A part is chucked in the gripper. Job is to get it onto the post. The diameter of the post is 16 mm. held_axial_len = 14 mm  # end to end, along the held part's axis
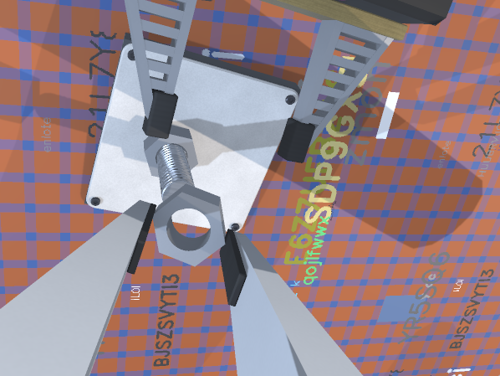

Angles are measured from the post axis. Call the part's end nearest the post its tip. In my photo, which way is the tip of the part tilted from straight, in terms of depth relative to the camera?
Away from the camera

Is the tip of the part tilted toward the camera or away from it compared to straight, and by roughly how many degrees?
Away from the camera, 19.6°

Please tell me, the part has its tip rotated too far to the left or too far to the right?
Too far to the right.

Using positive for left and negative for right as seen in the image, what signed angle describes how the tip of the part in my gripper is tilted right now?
-10.1°

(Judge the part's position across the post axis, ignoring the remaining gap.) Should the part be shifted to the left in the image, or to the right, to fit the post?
It should be shifted to the left.

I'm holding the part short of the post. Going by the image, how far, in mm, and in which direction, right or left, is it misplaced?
3.4 mm, right

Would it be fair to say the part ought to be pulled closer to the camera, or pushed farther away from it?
pulled

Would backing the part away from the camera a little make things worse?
Yes

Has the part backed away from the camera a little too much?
Yes
